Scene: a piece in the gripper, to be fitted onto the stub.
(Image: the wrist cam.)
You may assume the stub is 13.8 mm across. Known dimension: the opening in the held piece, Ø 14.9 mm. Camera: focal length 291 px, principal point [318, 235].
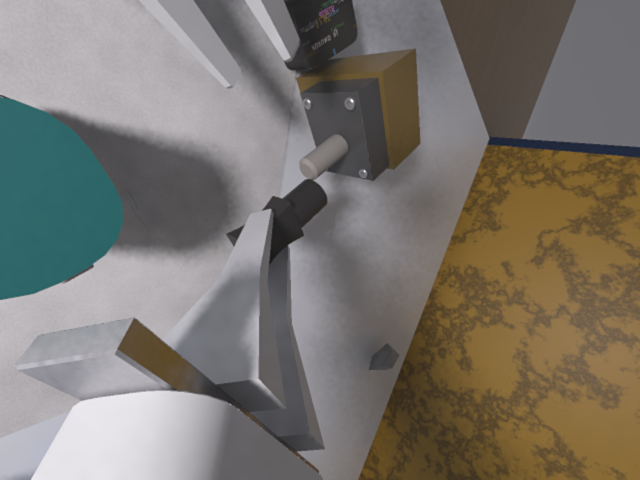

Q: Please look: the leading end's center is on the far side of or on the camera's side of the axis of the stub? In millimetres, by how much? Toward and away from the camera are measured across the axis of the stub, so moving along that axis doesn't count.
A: 4.5 mm to the camera's side
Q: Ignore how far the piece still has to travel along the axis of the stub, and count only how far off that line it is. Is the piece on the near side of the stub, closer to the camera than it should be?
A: Yes
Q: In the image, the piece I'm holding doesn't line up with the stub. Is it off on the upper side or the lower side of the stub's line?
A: lower
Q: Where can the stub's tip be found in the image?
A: [306, 171]
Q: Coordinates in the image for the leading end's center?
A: [314, 193]
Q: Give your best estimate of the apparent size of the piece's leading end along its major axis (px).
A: 33
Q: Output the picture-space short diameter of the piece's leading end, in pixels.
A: 18
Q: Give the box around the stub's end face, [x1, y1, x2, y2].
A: [299, 163, 312, 178]
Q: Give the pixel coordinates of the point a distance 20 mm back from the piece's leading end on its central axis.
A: [290, 215]
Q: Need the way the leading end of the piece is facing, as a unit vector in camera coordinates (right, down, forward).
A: [0.63, -0.63, 0.45]
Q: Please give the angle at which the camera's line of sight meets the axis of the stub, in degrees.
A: 57.3
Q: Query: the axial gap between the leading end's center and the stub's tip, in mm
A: 7.2
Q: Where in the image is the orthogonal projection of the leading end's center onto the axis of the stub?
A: [297, 178]
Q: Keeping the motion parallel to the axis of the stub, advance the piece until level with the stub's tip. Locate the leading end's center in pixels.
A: [323, 185]
